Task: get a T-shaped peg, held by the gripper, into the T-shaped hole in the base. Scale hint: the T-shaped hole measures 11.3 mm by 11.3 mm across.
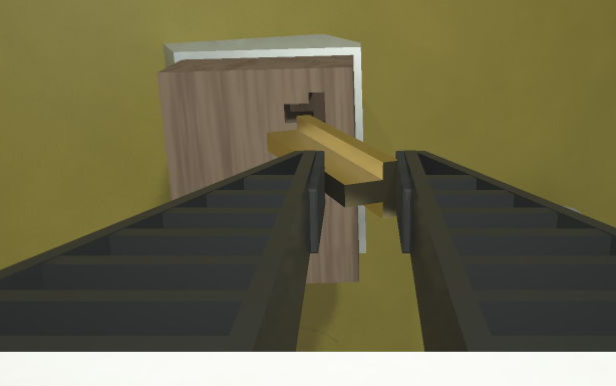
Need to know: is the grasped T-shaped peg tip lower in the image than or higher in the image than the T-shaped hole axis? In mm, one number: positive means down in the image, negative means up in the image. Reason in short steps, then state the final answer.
Leading end at (288, 139), T-shaped hole at (304, 113)
Gap along the axis ≈ 40.9 mm
Pushed straight in, it lands at (303, 103)
Its miss has a component of 9.3 px up in the image
Scale that way ≈ 3.61 px/mm
Offset = 9.3 / 3.61 = 2.6 mm
Answer: -2.6
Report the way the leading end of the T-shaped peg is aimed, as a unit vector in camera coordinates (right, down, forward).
[-0.42, -0.27, 0.87]
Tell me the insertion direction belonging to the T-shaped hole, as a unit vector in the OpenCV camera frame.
[0.00, -0.30, 0.95]
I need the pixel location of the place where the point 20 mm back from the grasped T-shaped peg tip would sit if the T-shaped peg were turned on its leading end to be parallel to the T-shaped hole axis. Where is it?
(278, 163)
